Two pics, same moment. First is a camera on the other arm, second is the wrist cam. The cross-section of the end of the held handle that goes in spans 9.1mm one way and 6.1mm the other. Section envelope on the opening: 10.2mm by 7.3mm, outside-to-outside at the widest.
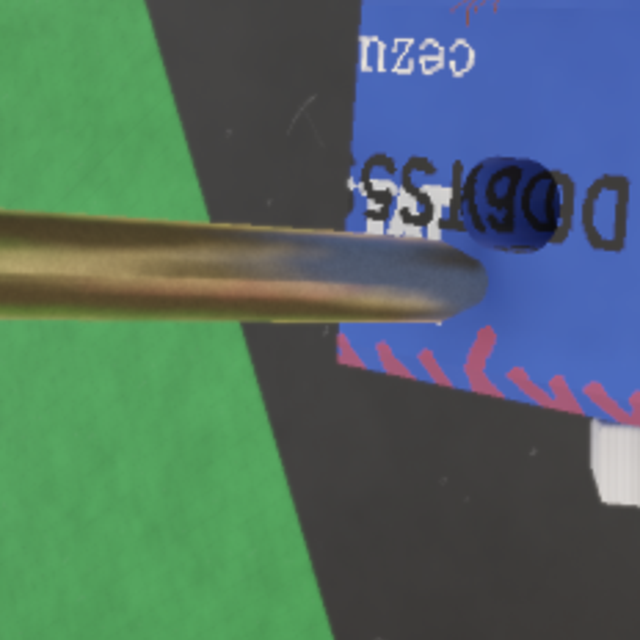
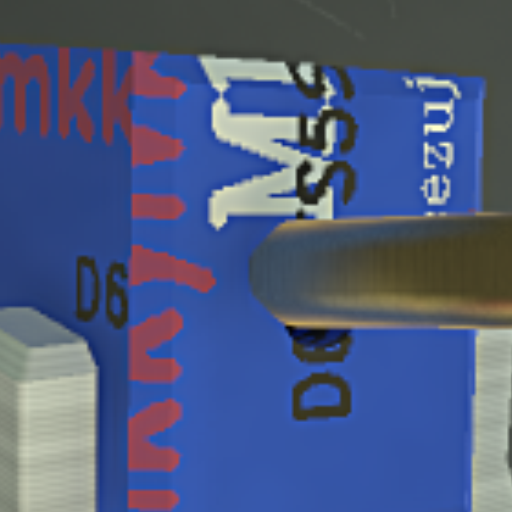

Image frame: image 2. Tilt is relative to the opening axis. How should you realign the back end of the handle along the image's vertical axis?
Tilt it down
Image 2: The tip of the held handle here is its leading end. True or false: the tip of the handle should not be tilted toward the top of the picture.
False
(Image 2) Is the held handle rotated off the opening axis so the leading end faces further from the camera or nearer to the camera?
Nearer
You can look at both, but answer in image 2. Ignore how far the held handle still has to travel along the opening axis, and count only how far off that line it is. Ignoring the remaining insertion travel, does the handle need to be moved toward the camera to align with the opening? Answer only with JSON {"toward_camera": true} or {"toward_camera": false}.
{"toward_camera": false}
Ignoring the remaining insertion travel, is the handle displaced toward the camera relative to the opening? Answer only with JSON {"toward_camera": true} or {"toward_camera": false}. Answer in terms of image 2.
{"toward_camera": true}
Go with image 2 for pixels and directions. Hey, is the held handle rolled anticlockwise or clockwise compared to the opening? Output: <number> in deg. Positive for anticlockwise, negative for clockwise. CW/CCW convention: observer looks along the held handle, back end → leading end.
-0.7
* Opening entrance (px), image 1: (509, 204)
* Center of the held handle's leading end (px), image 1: (464, 281)
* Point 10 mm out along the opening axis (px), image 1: (414, 202)
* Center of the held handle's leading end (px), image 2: (269, 274)
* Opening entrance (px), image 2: (321, 292)
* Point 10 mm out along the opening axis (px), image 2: (387, 304)
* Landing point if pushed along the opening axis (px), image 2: (255, 271)
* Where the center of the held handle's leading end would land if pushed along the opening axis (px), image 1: (483, 280)
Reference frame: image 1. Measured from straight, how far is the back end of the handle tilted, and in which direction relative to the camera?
5.7°, away from the camera
